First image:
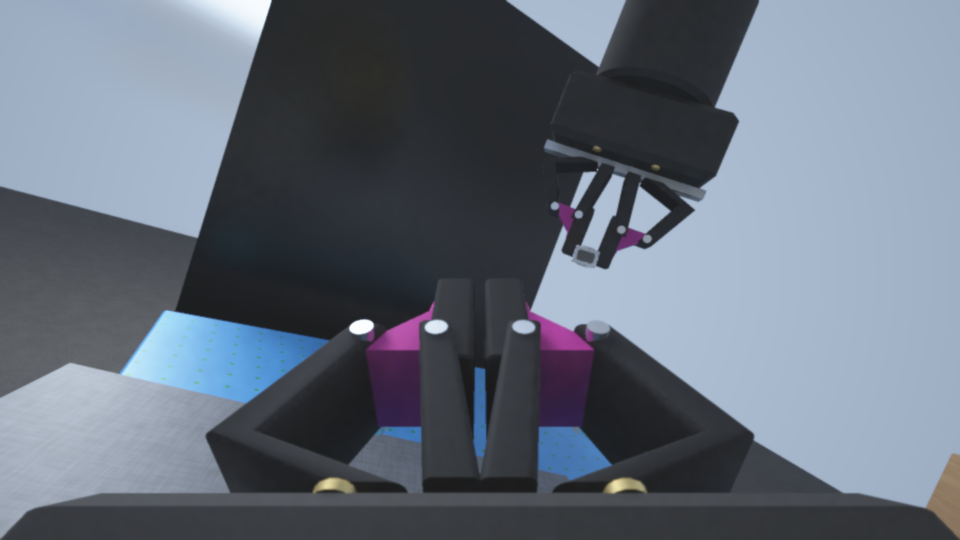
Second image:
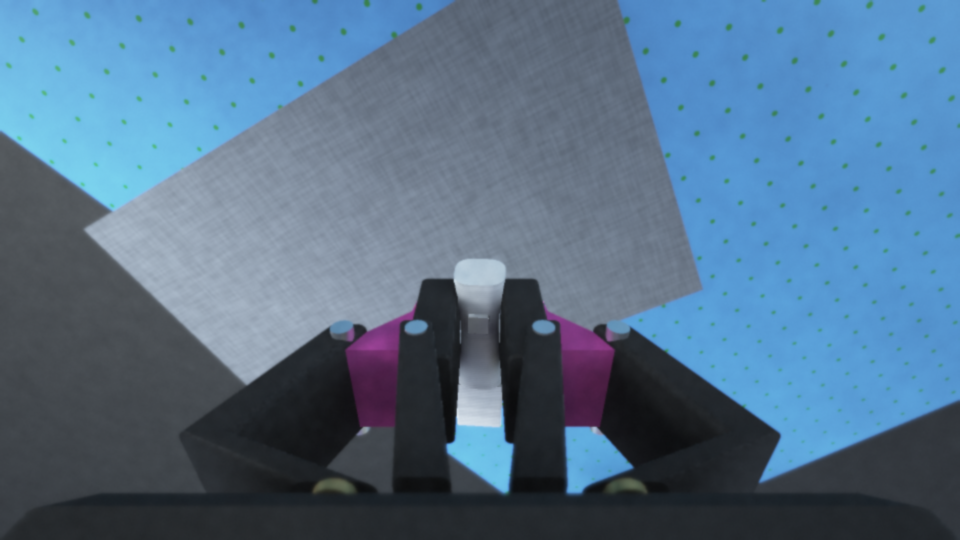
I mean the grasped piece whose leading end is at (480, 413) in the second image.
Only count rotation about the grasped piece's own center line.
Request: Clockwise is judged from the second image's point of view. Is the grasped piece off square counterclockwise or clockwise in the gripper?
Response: Clockwise
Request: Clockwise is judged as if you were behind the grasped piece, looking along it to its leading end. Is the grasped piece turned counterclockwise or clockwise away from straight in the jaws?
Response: Clockwise
